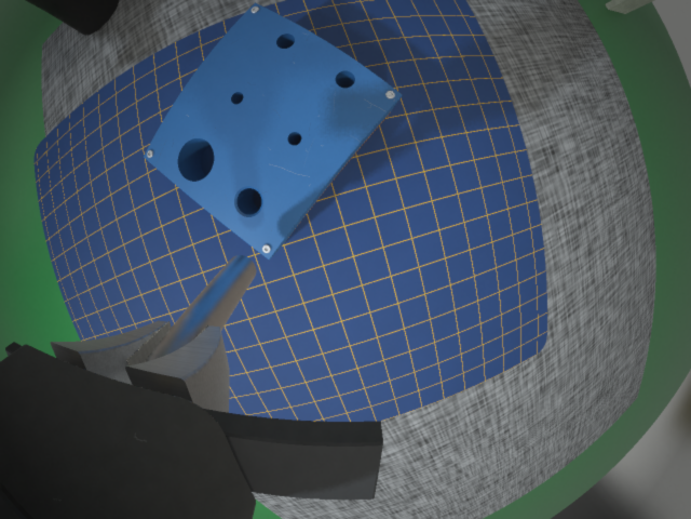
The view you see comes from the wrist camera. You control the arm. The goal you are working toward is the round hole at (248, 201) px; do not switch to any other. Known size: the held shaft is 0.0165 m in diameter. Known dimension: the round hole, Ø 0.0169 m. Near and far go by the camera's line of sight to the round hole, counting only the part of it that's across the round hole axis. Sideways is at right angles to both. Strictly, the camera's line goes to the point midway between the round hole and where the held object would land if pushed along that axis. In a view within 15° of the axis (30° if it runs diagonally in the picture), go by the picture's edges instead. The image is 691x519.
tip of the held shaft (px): [242, 269]
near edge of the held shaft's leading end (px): [253, 263]
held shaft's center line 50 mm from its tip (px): [203, 320]
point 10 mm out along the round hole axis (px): [242, 203]
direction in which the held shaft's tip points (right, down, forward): [0.00, -0.38, 0.92]
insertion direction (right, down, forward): [0.00, -0.28, 0.96]
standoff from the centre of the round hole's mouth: 28.8 mm
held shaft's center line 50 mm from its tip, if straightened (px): [200, 309]
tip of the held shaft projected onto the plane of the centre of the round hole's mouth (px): [257, 255]

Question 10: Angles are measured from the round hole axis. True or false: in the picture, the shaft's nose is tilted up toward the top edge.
True

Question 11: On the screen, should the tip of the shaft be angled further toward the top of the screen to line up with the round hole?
No
